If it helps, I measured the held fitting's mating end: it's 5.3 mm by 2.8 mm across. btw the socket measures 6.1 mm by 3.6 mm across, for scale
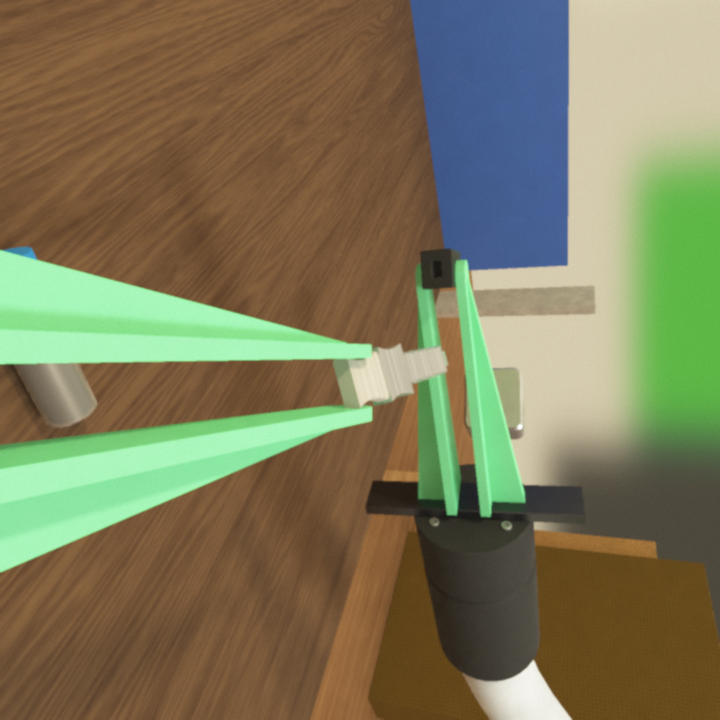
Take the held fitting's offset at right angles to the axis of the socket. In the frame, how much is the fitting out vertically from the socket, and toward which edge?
32 mm, toward the bottom edge
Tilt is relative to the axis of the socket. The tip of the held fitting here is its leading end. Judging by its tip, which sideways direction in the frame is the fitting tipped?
Right
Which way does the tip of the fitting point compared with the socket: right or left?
Right
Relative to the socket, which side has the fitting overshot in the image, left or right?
Right
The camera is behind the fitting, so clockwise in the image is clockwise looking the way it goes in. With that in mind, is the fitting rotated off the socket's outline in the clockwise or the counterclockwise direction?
It's rotated off in the counterclockwise direction.
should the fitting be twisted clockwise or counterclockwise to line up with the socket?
clockwise
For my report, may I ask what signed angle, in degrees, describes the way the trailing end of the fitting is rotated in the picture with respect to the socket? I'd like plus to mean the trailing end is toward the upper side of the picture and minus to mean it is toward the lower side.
+2°
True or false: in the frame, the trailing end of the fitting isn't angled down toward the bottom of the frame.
True
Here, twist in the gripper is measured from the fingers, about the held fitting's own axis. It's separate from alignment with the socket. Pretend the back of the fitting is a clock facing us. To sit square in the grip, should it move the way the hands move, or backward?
It should move the way the hands move, 14°.
